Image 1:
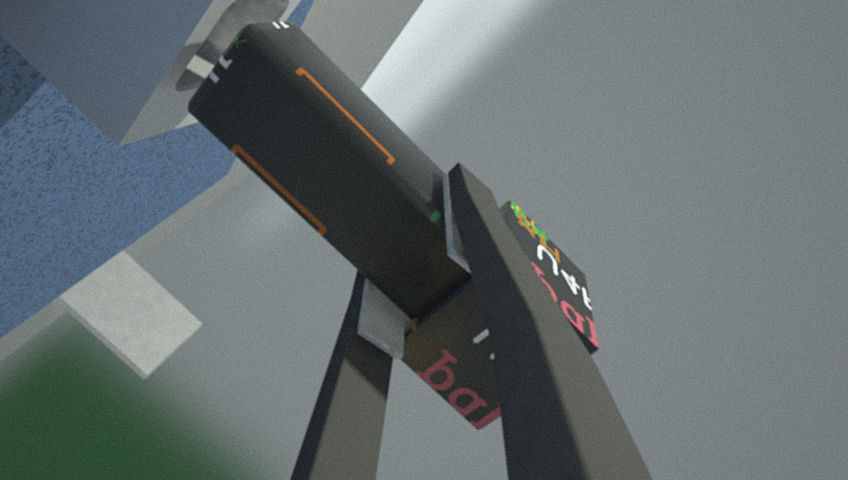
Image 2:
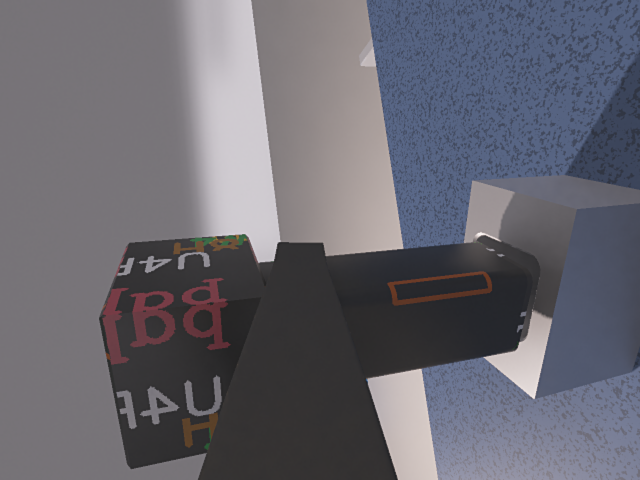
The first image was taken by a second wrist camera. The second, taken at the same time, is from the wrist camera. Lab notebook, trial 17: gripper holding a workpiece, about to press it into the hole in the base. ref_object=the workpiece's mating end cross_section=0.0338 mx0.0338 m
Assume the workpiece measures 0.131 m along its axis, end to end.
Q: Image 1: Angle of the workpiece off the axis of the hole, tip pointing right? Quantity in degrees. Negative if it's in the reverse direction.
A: -1

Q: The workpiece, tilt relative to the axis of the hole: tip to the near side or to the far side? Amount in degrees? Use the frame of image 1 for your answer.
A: near side, 2 degrees

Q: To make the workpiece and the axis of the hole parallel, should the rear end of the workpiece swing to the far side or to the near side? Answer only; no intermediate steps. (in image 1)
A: near side

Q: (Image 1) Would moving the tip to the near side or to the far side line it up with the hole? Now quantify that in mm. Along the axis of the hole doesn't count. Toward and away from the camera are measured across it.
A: far side, 6 mm

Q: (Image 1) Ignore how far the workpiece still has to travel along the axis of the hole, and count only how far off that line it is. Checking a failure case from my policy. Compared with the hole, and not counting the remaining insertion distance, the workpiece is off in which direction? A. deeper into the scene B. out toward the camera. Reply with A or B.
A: B
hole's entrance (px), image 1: (234, 43)
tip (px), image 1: (239, 62)
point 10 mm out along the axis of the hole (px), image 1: (258, 67)
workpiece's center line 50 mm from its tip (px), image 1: (360, 179)
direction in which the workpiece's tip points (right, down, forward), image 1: [-0.71, -0.69, -0.15]
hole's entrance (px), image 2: (498, 284)
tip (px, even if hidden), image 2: (495, 293)
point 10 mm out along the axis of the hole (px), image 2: (477, 288)
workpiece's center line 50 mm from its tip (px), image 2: (376, 310)
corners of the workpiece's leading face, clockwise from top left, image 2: (476, 241), (534, 274), (516, 351), (465, 309)
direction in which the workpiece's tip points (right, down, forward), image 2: [0.96, -0.08, 0.27]
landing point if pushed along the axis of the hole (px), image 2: (510, 291)
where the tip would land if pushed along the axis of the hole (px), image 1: (222, 45)

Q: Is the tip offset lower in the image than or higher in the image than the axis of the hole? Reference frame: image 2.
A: lower
